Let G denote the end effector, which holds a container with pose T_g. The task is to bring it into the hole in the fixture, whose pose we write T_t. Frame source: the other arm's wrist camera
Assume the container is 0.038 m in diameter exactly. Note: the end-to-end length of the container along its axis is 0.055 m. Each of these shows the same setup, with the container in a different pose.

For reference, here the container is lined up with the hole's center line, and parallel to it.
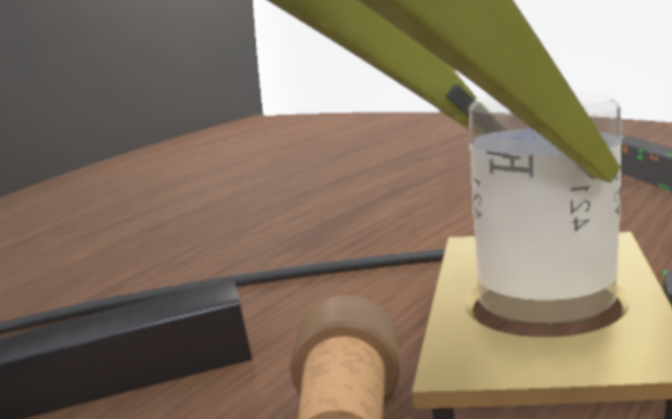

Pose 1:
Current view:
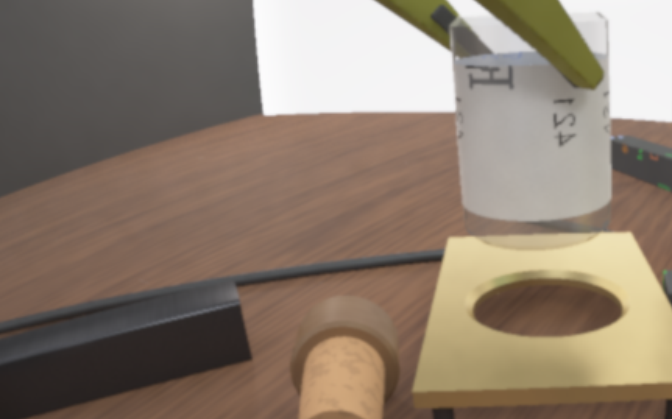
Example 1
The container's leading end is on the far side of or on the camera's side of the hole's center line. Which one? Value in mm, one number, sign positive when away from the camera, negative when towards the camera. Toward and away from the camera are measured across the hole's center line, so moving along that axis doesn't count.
-1.4
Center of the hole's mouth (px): [547, 299]

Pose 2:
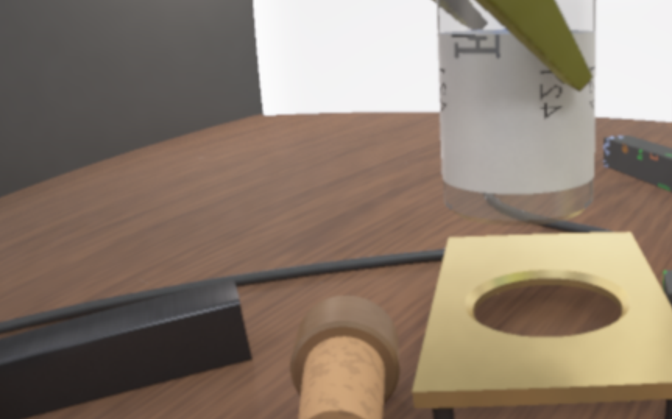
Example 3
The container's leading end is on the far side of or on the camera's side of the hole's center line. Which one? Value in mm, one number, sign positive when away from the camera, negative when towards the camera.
-2.9
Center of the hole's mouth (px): [547, 299]

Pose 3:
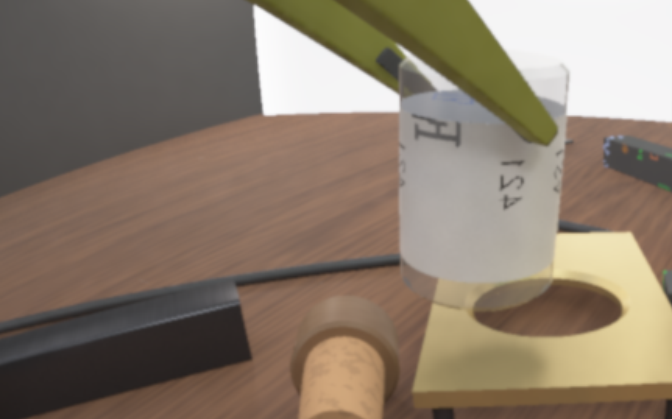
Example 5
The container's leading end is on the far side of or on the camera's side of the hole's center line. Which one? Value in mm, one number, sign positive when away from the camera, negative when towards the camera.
-12.1
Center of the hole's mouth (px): [547, 299]

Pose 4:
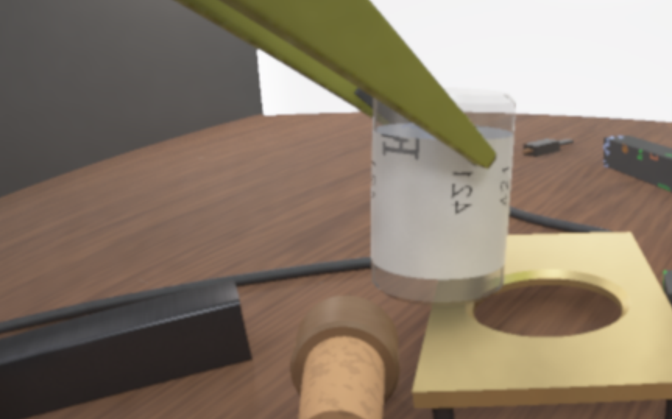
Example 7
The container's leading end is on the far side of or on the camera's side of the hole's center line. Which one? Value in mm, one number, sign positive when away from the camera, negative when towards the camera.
+10.0
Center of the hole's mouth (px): [547, 299]

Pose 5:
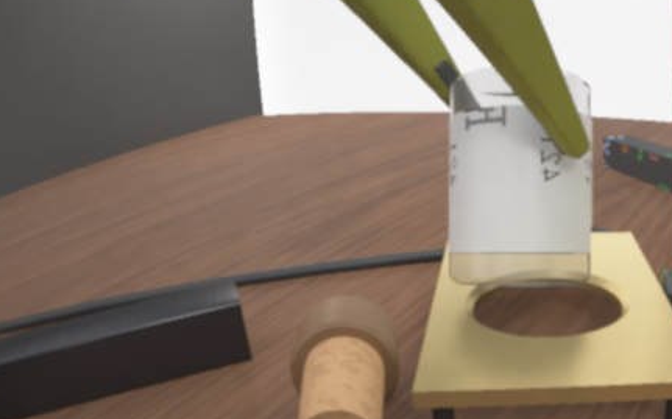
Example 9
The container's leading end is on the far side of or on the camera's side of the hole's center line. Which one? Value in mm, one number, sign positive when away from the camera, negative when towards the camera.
-3.0
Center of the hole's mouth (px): [547, 299]

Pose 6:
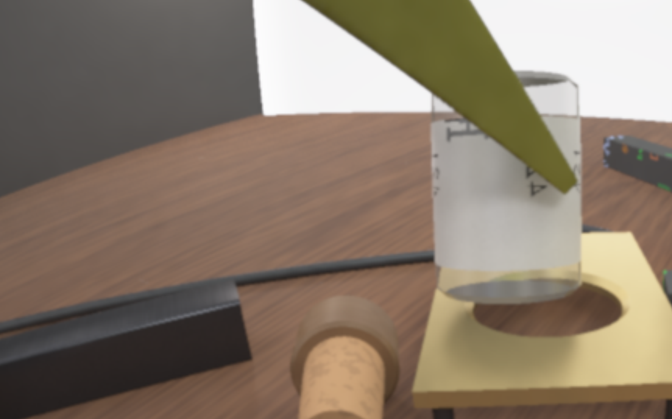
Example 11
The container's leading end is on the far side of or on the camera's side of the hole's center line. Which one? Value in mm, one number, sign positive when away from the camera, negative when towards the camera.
-6.6
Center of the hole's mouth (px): [547, 299]

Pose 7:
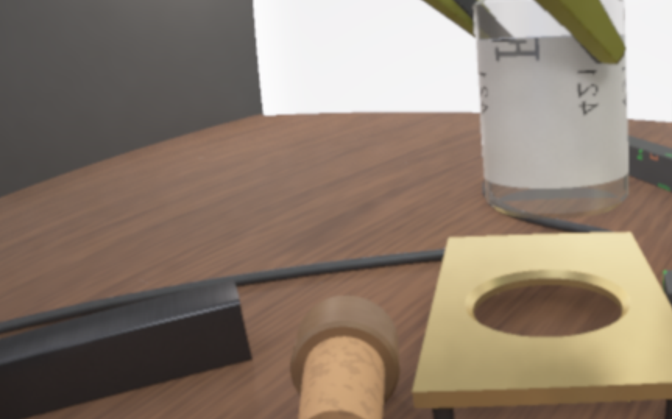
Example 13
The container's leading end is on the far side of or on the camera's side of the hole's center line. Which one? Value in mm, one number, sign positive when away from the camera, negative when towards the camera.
+5.6
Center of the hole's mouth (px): [547, 299]
